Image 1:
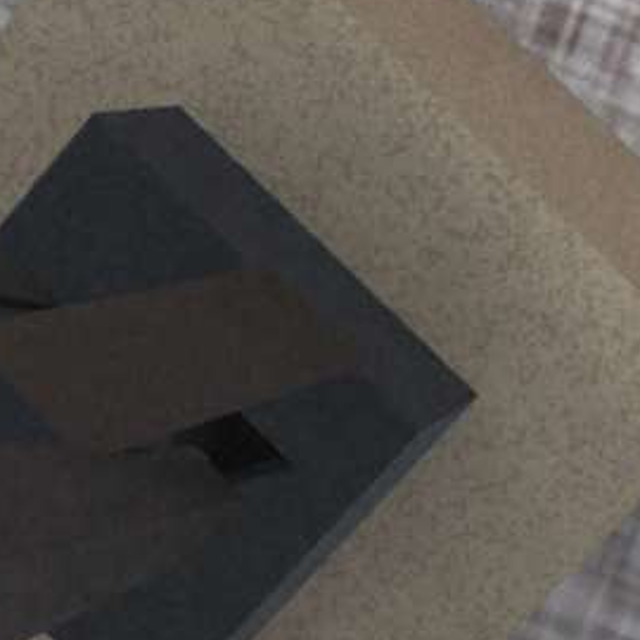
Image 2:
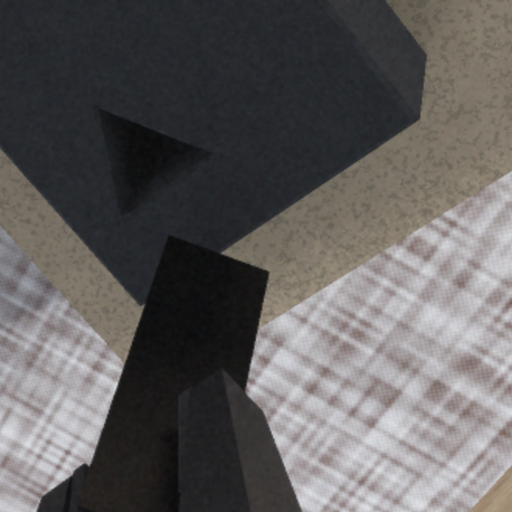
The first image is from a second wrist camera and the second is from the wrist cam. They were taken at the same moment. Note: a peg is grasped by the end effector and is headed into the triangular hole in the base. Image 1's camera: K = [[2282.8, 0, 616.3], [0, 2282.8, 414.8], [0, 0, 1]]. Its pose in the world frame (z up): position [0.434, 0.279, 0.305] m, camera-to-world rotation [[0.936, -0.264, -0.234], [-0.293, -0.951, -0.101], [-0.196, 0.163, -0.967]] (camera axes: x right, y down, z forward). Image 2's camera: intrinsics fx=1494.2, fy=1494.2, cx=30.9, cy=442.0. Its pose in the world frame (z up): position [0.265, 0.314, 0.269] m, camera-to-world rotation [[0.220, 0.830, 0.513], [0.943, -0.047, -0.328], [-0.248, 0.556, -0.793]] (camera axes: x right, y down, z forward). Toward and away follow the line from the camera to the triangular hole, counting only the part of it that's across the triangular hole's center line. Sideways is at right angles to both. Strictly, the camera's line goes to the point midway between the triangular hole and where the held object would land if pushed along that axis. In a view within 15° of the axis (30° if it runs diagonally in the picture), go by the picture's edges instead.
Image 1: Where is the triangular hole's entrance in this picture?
(210, 445)
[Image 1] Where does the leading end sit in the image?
(295, 344)
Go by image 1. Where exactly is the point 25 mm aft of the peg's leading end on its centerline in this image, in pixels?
(193, 374)
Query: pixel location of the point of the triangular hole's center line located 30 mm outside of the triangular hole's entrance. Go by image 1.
(88, 504)
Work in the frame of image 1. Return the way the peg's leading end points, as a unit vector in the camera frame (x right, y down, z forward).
[0.22, -0.14, 0.97]
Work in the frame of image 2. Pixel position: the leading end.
(208, 278)
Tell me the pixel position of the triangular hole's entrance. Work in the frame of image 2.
(142, 162)
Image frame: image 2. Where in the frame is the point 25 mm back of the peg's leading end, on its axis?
(182, 373)
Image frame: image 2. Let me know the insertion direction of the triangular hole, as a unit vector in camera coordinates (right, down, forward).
[0.25, -0.56, 0.79]
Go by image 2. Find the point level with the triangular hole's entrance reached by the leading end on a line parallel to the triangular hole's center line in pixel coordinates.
(216, 255)
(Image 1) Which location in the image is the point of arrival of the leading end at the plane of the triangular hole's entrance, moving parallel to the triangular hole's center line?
(317, 336)
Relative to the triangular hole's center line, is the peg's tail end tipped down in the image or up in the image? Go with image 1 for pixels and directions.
Up
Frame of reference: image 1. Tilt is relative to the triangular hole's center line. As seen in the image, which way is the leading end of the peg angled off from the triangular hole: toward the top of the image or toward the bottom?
bottom
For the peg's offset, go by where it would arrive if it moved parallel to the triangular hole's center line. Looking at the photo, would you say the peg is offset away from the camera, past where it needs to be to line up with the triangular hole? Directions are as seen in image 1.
No
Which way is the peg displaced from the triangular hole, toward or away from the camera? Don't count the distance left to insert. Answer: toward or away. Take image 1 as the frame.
toward
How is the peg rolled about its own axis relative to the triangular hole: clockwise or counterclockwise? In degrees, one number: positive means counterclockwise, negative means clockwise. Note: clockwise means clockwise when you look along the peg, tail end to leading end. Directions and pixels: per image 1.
1
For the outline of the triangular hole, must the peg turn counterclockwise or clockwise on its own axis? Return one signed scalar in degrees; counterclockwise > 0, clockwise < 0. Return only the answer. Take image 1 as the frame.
-1
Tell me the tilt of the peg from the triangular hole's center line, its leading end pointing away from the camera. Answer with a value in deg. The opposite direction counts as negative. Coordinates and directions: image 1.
-1
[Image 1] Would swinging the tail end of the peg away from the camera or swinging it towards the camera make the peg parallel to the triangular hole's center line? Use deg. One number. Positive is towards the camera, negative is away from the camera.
1
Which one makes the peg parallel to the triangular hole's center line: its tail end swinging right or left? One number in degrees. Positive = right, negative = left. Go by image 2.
-1
